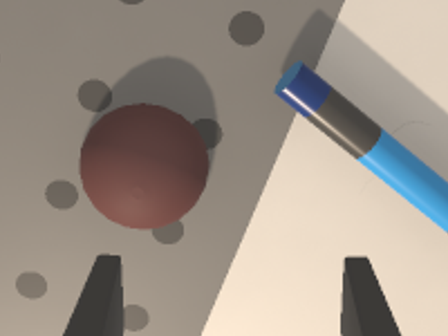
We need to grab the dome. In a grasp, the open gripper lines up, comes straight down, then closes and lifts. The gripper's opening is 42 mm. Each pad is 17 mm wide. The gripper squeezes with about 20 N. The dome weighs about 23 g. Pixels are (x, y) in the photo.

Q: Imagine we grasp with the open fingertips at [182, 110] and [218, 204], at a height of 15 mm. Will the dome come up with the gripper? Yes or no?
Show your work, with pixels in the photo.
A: Way in: clear.
The fingers overlap it by 5 mm from their tips.
They meet a corner or a slope.
That's too steep for friction to hold.
Answer: No
